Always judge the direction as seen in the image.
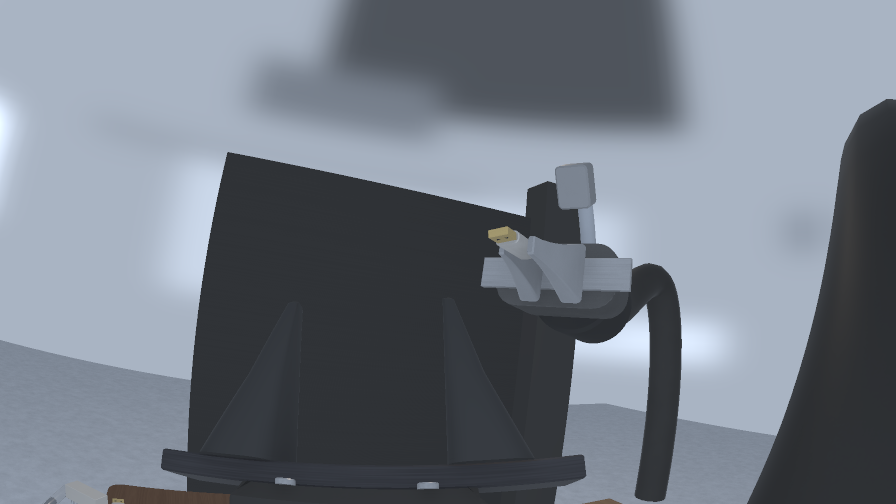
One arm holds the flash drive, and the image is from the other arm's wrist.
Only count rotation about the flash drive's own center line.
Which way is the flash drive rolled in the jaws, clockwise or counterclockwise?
Counterclockwise
